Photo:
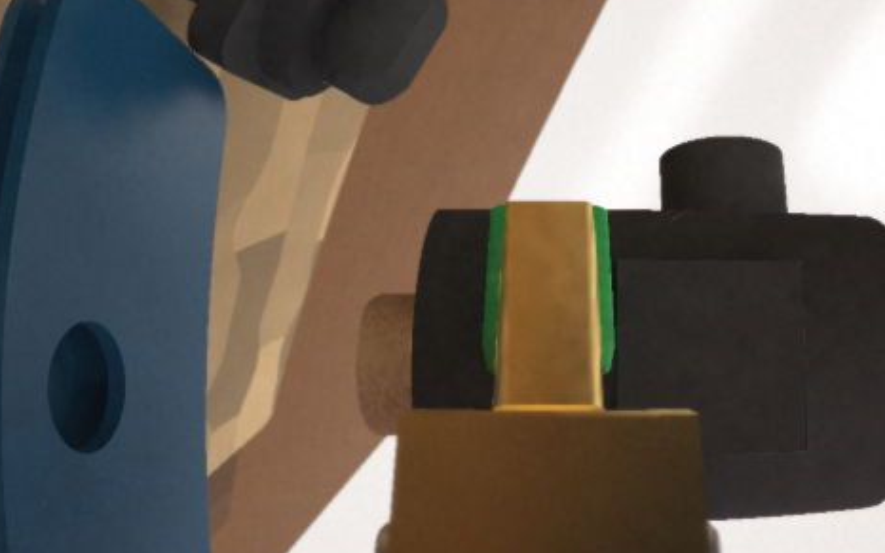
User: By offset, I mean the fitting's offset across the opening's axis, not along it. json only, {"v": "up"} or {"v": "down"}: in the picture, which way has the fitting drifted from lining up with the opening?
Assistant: {"v": "up"}
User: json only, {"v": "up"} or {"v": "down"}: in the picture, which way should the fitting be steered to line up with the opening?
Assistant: {"v": "down"}
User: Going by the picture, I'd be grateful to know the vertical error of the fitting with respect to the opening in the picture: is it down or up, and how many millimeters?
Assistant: Up, 6.1 mm
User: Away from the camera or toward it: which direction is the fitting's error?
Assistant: Away from the camera.
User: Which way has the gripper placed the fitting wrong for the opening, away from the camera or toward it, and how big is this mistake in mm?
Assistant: Away from the camera, 2.2 mm.
